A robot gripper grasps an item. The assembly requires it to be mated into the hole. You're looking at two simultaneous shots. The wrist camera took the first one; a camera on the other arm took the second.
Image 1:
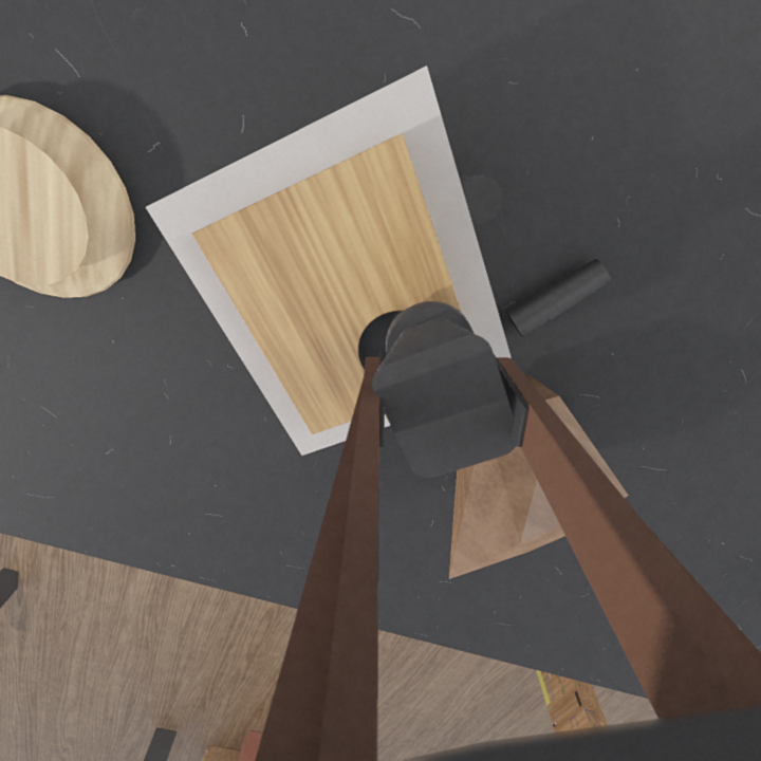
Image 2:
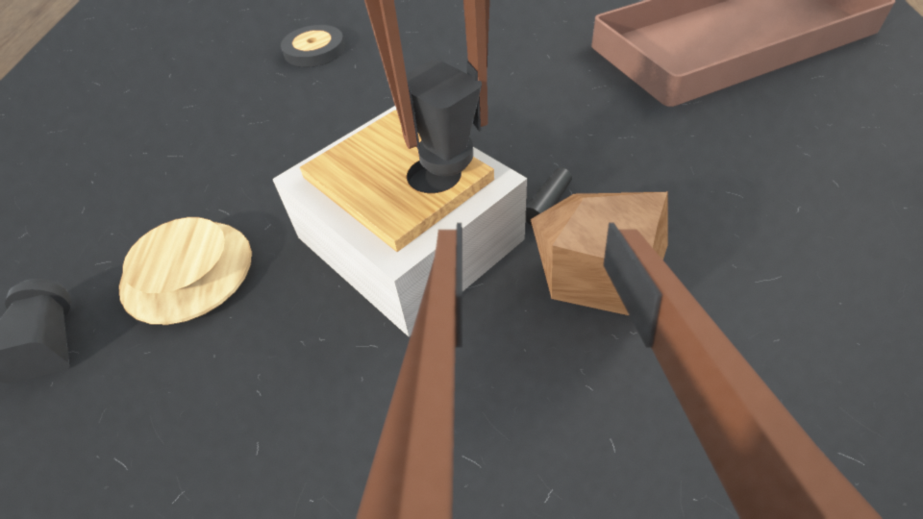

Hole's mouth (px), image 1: (399, 350)
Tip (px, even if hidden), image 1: (427, 338)
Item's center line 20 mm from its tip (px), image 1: (434, 363)
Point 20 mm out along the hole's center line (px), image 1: (402, 376)
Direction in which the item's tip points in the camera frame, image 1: [0.00, -0.47, 0.88]
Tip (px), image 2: (447, 161)
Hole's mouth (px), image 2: (433, 174)
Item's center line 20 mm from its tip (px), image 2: (443, 131)
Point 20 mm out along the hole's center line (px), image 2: (429, 144)
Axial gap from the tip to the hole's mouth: 1 mm
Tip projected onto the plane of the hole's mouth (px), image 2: (447, 163)
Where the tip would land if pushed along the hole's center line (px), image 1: (427, 337)
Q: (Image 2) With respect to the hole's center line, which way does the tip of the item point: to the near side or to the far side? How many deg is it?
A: 0°
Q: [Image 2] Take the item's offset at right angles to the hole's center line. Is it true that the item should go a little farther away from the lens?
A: No
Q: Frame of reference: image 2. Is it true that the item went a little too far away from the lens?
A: Yes
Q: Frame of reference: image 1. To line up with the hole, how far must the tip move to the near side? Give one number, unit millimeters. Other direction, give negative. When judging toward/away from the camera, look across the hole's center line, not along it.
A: -3
